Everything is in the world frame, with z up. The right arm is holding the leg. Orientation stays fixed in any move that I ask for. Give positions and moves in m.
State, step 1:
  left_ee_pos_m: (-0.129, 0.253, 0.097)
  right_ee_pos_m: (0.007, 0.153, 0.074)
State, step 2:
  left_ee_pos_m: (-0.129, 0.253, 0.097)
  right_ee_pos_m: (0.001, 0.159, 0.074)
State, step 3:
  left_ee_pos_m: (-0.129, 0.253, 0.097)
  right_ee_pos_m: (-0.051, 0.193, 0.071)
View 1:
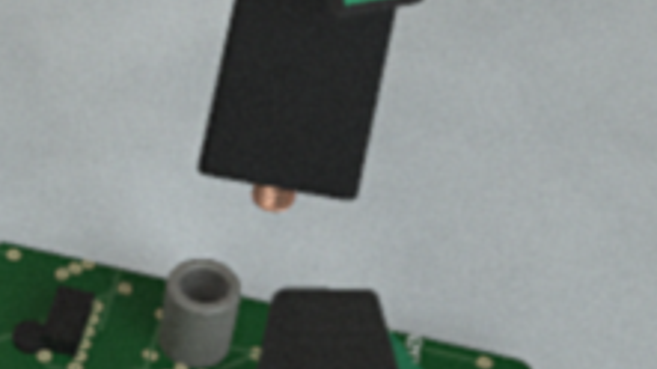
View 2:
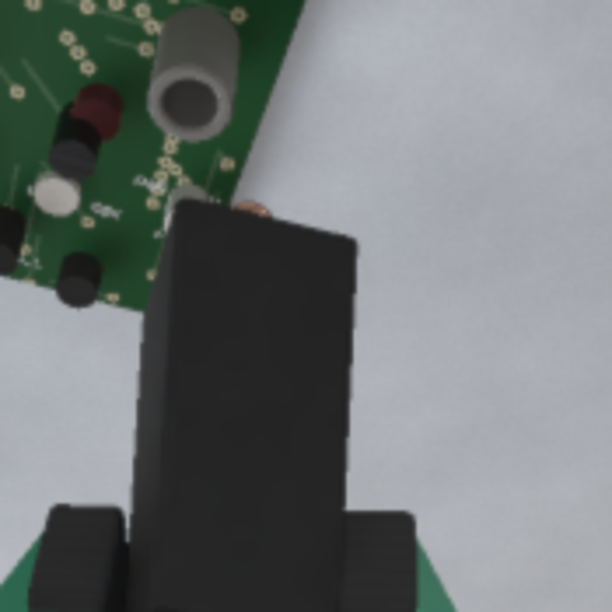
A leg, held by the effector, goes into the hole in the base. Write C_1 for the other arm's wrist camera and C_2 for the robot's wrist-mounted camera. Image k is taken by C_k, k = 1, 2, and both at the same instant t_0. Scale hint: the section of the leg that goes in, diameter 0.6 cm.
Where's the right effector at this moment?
(-0.051, 0.193, 0.071)
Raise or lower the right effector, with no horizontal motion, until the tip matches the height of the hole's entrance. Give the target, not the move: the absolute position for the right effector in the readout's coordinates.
(-0.051, 0.193, 0.062)
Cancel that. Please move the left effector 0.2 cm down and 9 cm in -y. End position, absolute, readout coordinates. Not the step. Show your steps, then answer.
Now at (-0.129, 0.253, 0.097)
Move by (0.000, -0.090, -0.002)
x: -0.129 + 0.000 = -0.129
y: 0.253 - 0.090 = 0.163
z: 0.097 - 0.002 = 0.095
So: (-0.129, 0.163, 0.095)
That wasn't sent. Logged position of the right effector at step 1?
(0.007, 0.153, 0.074)
